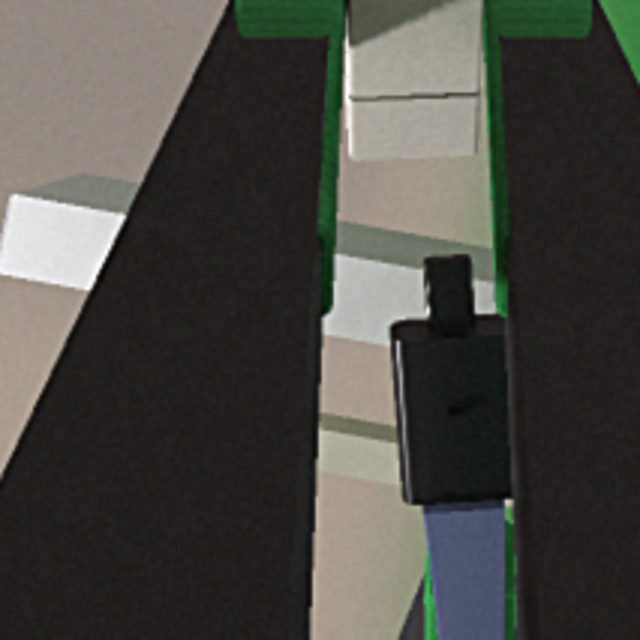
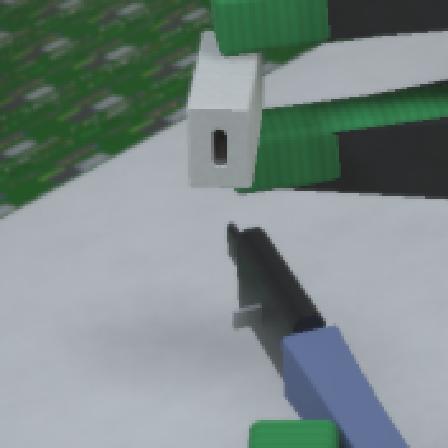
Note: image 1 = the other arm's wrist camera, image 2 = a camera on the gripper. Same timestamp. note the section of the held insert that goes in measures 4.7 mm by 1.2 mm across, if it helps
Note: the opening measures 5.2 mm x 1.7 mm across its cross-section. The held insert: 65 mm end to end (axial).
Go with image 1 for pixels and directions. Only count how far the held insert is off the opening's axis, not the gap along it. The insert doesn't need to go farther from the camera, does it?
Yes, it does.
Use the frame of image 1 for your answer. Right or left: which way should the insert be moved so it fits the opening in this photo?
left
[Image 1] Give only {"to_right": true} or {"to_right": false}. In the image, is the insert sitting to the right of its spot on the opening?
{"to_right": true}
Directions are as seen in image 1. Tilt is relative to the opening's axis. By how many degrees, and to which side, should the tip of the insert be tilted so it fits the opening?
4.8° to the right
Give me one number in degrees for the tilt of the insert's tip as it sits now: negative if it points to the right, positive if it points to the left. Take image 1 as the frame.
+4.8°
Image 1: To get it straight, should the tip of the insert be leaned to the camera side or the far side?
Lean it 22.7° to the camera side.
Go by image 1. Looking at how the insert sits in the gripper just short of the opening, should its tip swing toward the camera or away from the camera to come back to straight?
Its tip should swing 22.7° toward the camera.
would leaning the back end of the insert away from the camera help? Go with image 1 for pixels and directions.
yes
